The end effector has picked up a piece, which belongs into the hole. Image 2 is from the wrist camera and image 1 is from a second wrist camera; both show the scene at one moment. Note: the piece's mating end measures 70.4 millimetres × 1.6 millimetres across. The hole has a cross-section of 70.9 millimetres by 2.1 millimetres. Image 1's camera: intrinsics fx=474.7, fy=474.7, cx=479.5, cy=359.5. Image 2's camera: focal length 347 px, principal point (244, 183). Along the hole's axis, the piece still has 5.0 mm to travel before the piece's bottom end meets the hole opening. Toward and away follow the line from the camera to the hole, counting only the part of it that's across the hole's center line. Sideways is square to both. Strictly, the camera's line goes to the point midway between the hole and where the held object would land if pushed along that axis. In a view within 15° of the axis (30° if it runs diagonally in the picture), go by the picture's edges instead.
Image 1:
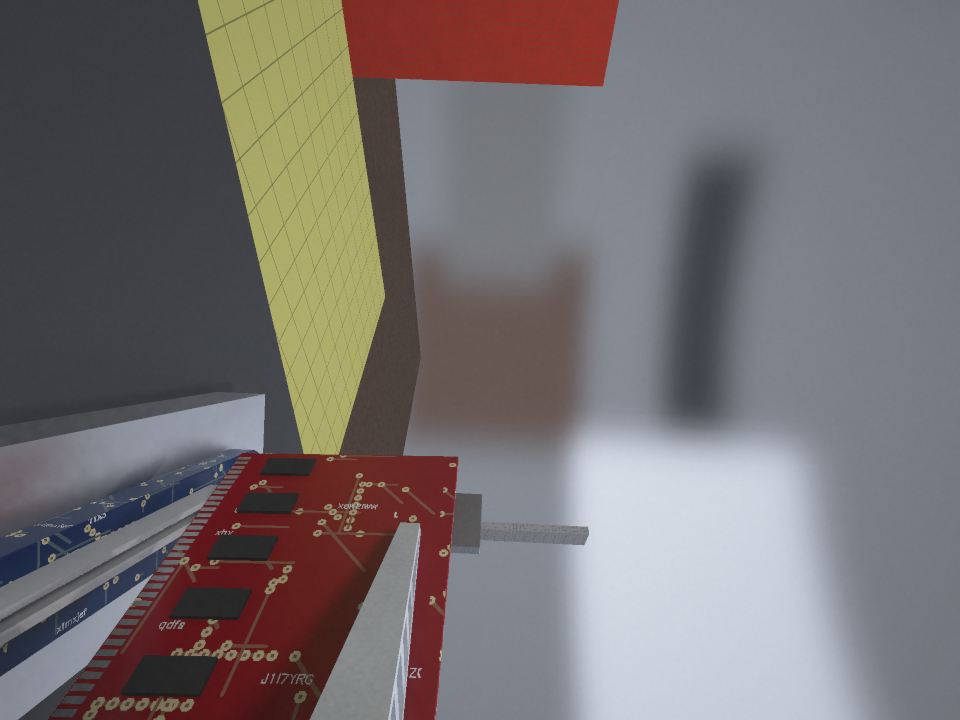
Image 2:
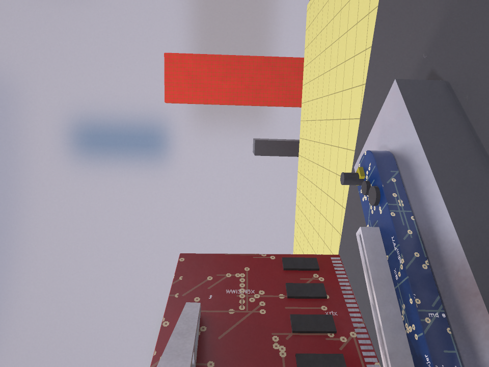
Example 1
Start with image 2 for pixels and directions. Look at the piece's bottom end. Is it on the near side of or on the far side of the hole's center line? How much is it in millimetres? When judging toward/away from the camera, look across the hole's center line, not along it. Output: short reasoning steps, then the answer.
Image 2: leading end at (366, 329), hole at (380, 334)
Image 1: leading end at (170, 552), hole at (146, 544)
Let g be the gap along the axis, d the offset away from image 2's camera, and s the offset downward in image 2
s ≈ -1.5 mm
In image 2 it looks 3.9 mm out along the axis: 0.93 g + 0.37 d = 3.9
In image 1 it looks 1.5 mm across the axis (down is positive): -0.98 d + 0.19 s = 1.5
Solving: g = 4.9 mm, d = -1.8 mm
Answer: near side, 1.8 mm

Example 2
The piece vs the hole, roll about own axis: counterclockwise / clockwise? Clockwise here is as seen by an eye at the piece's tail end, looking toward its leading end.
counterclockwise

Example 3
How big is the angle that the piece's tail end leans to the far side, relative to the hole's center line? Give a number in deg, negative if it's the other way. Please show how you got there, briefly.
If it were straight, the piece would be seen about 70° from end-on
It's seen about 72° from end-on
Its tail end leans 72 - 70 = 2° to the far side, so its leading end points to the near side
Answer: +2
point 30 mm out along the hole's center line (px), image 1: (277, 551)
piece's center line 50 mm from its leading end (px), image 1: (387, 557)
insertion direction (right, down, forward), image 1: [-1.00, -0.05, 0.01]
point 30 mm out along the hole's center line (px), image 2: (285, 333)
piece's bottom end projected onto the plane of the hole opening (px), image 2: (381, 329)
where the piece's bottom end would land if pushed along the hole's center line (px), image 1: (149, 551)
